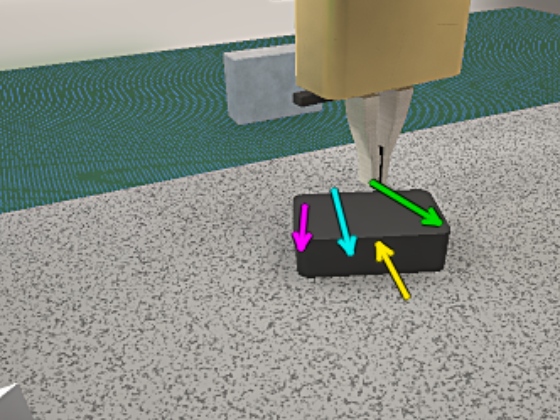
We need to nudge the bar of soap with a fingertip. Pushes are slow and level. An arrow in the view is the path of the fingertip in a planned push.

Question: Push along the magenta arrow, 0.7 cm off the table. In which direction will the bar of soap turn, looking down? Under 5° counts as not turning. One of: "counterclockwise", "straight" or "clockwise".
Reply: counterclockwise
